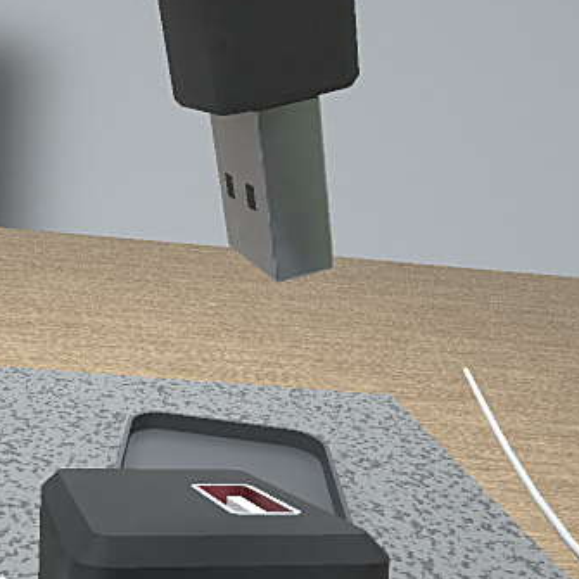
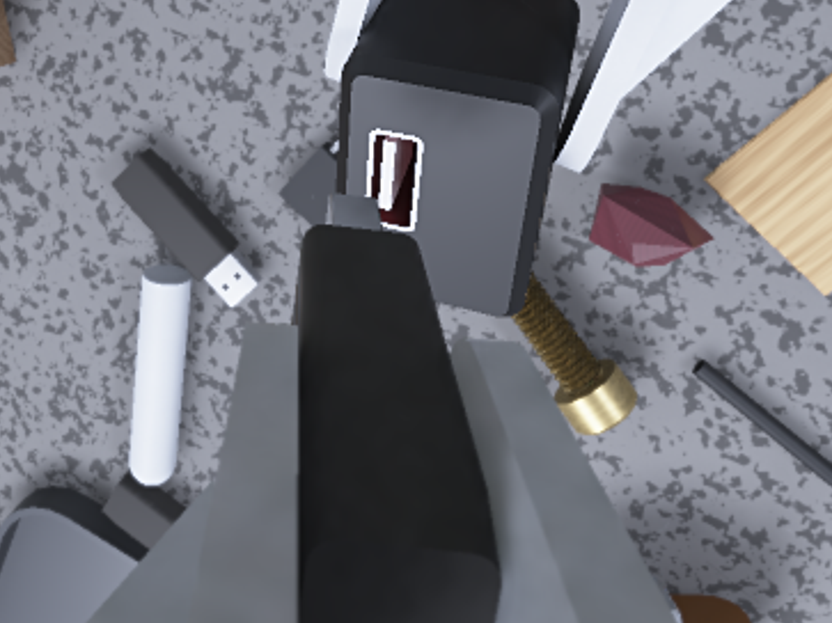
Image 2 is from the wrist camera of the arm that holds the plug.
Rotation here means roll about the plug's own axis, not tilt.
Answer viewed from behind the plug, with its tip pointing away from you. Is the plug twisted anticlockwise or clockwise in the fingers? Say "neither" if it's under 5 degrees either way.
neither
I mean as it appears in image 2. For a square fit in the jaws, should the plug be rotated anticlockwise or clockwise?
anticlockwise
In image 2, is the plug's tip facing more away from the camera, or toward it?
away
